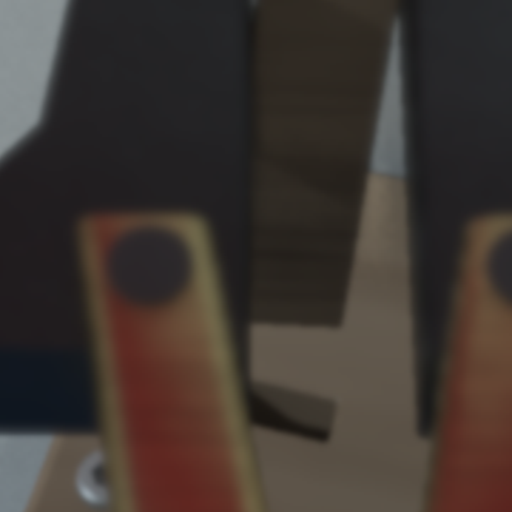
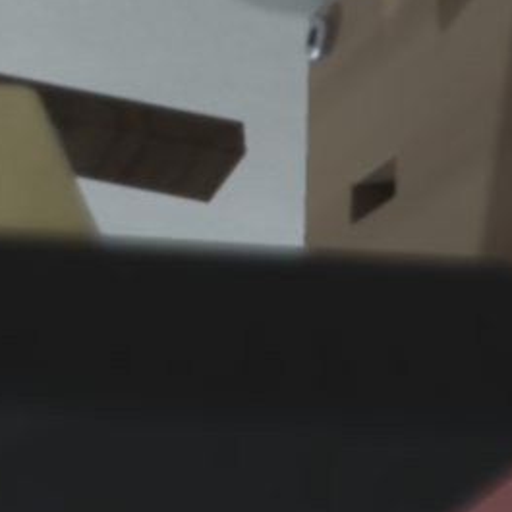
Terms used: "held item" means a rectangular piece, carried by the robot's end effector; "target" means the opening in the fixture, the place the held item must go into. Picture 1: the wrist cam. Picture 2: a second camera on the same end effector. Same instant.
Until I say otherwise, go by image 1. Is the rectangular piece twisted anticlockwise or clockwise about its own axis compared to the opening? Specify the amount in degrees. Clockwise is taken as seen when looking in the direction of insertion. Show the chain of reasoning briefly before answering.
Across its tip, its midline runs from (225, 301) to (341, 307)
Matched to the opening, that would run from (227, 289) to (340, 319)
So it's rolled about 15° anticlockwise
So: 15° anticlockwise
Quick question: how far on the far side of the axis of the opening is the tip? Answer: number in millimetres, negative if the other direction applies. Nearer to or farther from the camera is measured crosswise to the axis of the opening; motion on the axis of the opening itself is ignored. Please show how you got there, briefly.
Image 1: tip at (283, 304), opening at (279, 407)
Image 2: tip at (225, 163), opening at (372, 189)
Let g be the gap along the axis, d the offset away from image 1's camera, and s the offset to the right in image 1
s ≈ -0.1 mm
In image 1 it looks 7.3 mm out along the axis: 0.54 g + 0.84 d = 7.3
In image 2 it looks 12.2 mm out along the axis: 0.92 g + 0.22 d - 0.32 s = 12.2
Solving: g = 13.2 mm, d = 0.2 mm
So: 0.2
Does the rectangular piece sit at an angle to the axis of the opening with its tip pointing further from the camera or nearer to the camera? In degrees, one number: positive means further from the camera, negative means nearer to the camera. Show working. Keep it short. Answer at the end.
Tip at (283, 304)
30 mm back along its center line: (322, 20)
If it were straight, that would be at (297, 15)
The difference has a component of 2.5 px nearer to the camera
At about 11.82 px/mm, that's 2.5 / 11.82 = 0.2 mm
Its back end leans asin(0.2 / 30) = 0° that way
So: 0
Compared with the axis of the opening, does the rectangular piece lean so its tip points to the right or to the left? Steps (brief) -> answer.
Tip at (283, 304)
30 mm back along its center line: (322, 20)
If it were straight, that would be at (297, 15)
The difference has a component of 25.2 px to the right
At about 16.38 px/mm, that's 25.2 / 16.38 = 1.5 mm
Its back end leans asin(1.5 / 30) = 3° that way, so its tip points to the left
So: Left
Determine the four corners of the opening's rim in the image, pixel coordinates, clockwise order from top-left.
(231, 373), (340, 400), (328, 442), (217, 414)
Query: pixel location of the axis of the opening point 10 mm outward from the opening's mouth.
(283, 331)
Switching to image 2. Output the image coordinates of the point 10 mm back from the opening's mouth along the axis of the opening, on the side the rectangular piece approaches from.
(261, 170)
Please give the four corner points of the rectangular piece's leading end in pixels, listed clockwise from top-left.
(243, 120), (246, 153), (207, 204), (205, 172)
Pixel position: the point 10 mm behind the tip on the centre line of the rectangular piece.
(116, 141)
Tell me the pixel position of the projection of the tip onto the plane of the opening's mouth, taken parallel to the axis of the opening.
(372, 189)
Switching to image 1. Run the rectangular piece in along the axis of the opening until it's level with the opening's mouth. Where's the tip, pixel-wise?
(278, 406)
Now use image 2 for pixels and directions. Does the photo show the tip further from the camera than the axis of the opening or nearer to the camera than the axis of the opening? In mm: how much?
0.1 mm further
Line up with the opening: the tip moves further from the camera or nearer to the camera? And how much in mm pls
0.1 mm nearer
